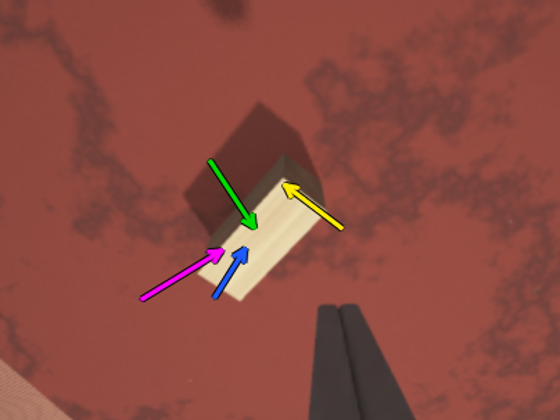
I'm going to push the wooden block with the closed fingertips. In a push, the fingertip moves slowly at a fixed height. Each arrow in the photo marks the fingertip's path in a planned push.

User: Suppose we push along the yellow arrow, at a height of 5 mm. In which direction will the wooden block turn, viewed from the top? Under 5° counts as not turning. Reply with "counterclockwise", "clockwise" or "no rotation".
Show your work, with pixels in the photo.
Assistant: The push goes from (341, 227) to (285, 185).
In the photo, it goes mostly left.
The center of mass is at (262, 225). Projected to the push's height, it's at (263, 215).
The push's line passes above the center of mass.
Pushing left, above the center of mass, turns it counterclockwise.
Answer: counterclockwise
